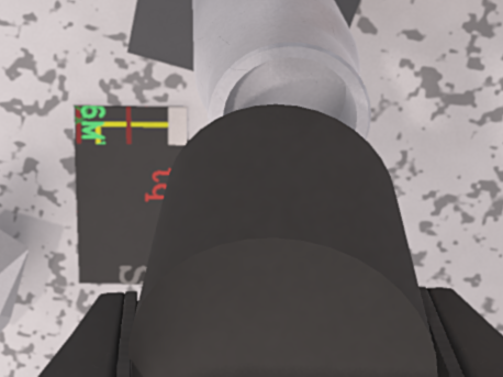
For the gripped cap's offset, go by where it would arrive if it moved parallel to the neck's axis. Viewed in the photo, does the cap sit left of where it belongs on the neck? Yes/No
Yes

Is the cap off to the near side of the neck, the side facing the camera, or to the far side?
near

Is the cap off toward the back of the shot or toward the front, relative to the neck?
Toward the front

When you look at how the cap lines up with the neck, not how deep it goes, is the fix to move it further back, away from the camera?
Yes

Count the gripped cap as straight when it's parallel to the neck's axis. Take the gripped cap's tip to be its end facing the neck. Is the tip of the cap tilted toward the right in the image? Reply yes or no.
yes

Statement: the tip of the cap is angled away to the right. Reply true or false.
true

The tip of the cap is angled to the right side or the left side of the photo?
It is angled to the right side.
